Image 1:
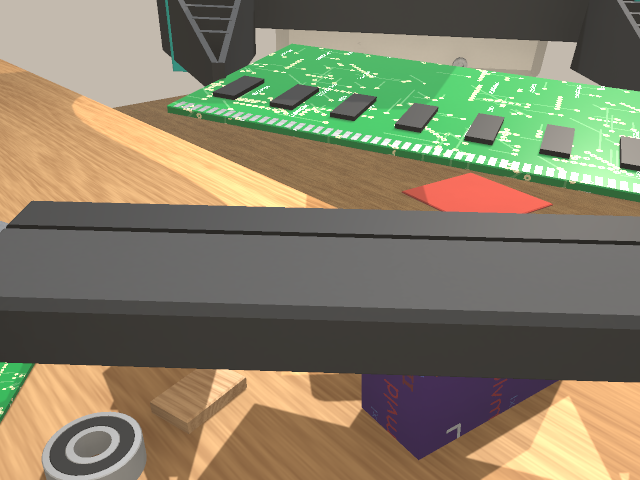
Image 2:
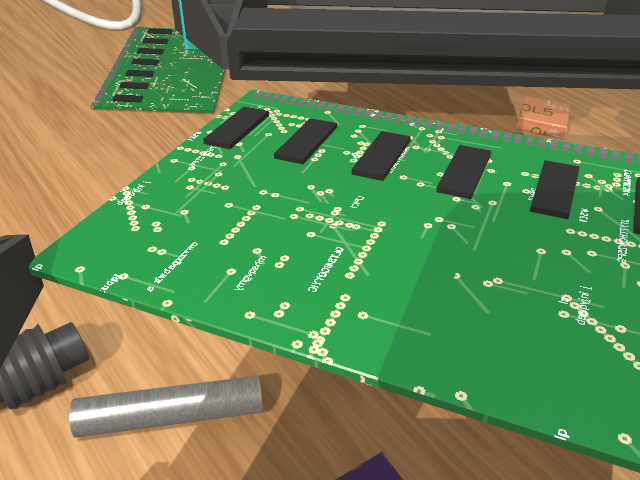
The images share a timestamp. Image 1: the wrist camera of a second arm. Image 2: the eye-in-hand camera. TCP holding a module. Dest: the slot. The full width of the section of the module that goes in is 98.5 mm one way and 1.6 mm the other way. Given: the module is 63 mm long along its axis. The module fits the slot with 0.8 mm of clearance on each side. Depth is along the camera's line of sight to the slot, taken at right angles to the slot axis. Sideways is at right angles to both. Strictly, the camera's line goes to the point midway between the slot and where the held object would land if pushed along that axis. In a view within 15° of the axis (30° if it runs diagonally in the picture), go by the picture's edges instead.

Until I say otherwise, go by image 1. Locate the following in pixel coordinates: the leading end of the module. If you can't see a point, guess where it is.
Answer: (388, 151)
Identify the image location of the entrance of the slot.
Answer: (405, 239)
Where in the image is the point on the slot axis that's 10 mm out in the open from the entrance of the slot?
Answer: (400, 207)
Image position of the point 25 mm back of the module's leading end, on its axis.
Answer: (422, 111)
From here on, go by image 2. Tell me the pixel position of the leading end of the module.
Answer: (490, 132)
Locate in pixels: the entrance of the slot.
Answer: (463, 65)
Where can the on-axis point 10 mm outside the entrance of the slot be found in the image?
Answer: (469, 84)
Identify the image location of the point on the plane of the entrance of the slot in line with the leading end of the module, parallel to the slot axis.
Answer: (465, 63)
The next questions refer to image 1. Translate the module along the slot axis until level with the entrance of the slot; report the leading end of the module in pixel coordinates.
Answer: (403, 236)
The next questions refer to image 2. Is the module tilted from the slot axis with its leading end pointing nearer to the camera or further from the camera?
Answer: Further
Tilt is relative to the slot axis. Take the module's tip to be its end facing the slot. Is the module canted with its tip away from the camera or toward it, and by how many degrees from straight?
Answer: Tip away from the camera, 10°
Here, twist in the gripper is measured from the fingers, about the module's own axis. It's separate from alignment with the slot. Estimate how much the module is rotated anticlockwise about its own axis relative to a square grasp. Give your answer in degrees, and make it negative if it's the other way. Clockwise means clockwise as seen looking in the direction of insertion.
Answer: 0
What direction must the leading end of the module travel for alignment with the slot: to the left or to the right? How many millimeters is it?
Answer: 1 mm left
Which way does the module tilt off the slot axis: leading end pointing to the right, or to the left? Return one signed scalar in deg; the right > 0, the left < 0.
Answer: 18
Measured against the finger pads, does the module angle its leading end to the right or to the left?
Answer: Right
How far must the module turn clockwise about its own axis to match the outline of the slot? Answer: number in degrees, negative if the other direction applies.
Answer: 1
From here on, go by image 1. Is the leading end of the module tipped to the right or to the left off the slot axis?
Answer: Left
